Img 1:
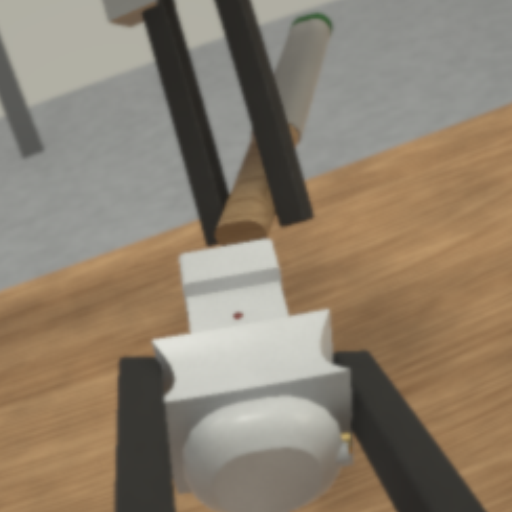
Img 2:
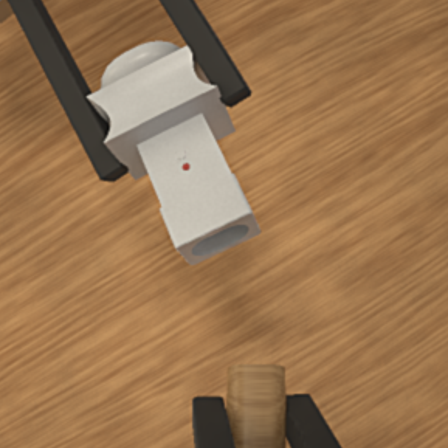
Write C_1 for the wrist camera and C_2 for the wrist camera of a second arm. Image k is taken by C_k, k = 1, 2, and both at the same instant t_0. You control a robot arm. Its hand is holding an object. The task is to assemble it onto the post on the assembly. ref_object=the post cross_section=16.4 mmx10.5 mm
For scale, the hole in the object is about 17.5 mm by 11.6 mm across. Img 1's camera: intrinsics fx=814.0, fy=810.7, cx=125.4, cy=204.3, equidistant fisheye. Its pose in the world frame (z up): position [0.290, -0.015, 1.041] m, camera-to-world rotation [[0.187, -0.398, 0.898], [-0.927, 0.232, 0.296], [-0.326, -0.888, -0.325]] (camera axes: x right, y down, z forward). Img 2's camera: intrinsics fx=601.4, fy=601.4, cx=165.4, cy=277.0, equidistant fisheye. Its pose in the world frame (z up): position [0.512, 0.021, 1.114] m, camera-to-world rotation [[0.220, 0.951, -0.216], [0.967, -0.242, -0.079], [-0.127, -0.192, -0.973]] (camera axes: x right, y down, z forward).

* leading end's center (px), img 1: [229, 273]
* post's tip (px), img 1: [241, 236]
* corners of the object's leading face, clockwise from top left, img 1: [178, 253], [271, 237], [278, 293], [189, 308]
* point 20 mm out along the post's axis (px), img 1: [224, 282]
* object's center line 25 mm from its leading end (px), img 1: [241, 335]
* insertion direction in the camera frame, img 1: [0.33, -0.61, 0.72]
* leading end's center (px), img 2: [220, 240]
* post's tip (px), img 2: [256, 368]
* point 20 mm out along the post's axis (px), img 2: [255, 301]
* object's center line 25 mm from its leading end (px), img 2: [188, 169]
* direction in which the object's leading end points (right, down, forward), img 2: [0.34, 0.87, -0.37]
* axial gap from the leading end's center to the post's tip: 3.32 cm
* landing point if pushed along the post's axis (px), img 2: [219, 356]
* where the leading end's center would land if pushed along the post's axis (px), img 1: [257, 194]
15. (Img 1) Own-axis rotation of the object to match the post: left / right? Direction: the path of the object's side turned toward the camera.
left
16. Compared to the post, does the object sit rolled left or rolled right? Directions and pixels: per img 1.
right
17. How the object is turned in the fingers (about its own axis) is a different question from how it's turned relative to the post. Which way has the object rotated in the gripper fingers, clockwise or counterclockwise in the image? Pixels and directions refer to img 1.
Counterclockwise
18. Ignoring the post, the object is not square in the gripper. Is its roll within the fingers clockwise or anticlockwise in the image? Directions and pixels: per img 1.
Anticlockwise
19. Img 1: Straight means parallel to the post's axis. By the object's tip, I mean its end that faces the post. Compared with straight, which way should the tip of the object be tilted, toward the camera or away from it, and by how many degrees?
Toward the camera, 14°
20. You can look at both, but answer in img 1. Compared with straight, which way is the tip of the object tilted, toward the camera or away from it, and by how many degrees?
Away from the camera, 14°
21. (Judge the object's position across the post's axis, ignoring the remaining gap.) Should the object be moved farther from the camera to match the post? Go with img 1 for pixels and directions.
Yes
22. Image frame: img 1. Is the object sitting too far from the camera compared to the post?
No
